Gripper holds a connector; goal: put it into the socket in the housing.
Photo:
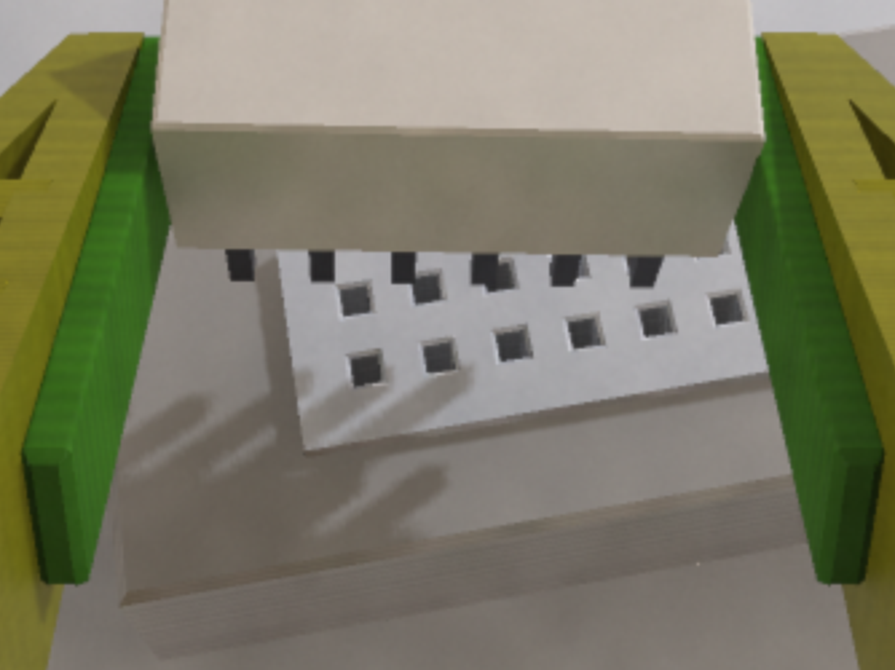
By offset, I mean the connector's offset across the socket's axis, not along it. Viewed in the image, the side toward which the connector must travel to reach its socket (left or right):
Right
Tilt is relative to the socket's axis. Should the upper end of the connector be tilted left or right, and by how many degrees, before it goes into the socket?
Left, 2 degrees
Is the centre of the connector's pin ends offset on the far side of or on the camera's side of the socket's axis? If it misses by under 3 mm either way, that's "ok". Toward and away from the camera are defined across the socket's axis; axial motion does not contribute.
ok
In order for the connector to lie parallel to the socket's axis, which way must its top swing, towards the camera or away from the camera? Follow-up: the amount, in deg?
2 degrees towards
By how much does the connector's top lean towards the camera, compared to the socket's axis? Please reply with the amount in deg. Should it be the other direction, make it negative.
-2
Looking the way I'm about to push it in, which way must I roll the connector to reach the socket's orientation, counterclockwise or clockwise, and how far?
Counterclockwise, 10°.
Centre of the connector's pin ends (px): (442, 237)
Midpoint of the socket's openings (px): (540, 303)
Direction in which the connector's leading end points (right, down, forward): [-0.04, 0.52, 0.85]
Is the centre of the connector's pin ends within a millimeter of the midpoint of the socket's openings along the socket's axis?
No
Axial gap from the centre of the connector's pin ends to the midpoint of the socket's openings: 11 mm
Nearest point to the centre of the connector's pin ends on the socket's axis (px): (547, 244)
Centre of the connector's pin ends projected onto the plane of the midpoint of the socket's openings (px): (443, 297)
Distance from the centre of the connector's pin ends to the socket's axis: 7 mm
